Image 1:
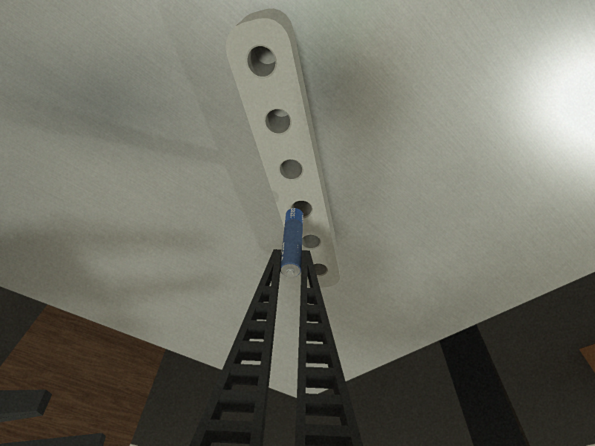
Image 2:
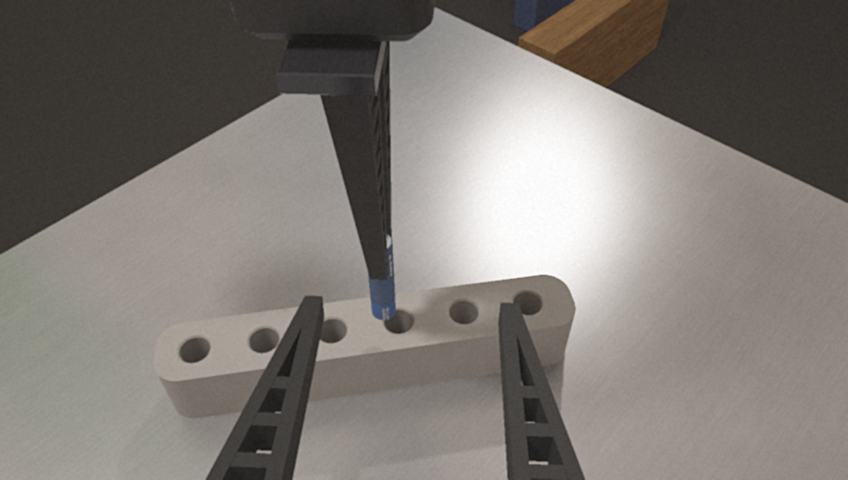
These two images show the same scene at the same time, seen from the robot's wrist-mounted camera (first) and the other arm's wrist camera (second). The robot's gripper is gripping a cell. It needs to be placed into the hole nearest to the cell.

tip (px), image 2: [383, 310]
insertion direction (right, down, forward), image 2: [0.00, 0.67, 0.74]
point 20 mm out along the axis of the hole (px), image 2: [397, 292]
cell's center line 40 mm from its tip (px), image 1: [290, 264]
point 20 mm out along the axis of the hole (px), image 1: [300, 230]
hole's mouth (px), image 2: [398, 320]
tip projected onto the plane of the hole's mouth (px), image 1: [295, 202]
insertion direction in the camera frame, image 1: [0.04, -0.65, 0.76]
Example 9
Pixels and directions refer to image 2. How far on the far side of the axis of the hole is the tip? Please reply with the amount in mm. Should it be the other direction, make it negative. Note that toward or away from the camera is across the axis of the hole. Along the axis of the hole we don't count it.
-3
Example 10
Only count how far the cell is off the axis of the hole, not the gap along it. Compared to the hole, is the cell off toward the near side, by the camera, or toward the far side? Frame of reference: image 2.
Toward the near side, 3 mm.
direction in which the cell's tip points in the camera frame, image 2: [0.00, 0.67, 0.74]
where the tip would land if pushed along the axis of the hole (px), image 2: [385, 327]
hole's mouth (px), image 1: [301, 209]
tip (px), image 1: [294, 214]
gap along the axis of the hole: 12 mm
